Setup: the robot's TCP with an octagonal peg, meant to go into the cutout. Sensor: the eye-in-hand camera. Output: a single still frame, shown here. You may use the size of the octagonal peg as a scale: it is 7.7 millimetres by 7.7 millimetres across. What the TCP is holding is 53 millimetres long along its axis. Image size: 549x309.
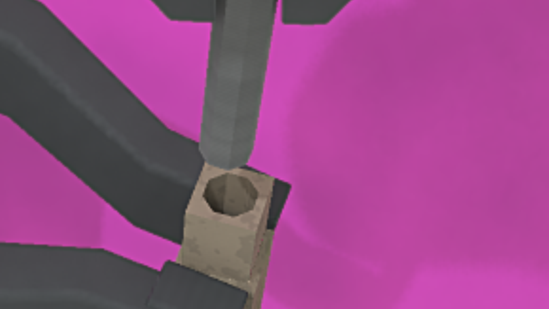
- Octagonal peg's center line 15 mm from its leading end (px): (235, 81)
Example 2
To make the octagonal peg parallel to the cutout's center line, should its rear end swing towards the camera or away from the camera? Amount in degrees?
2° away
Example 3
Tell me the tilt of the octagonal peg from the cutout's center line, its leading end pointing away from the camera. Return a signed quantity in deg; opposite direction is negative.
2
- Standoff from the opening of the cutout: 18.9 mm
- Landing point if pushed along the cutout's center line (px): (217, 225)
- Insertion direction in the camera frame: [-0.12, 0.68, 0.73]
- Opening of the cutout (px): (230, 194)
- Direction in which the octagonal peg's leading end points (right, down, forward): [-0.13, 0.65, 0.75]
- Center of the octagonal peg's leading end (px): (226, 148)
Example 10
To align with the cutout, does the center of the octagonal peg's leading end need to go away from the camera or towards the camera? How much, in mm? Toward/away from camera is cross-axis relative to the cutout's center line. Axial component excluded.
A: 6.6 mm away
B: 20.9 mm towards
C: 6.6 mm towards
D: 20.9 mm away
A
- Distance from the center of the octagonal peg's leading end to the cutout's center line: 6.8 mm
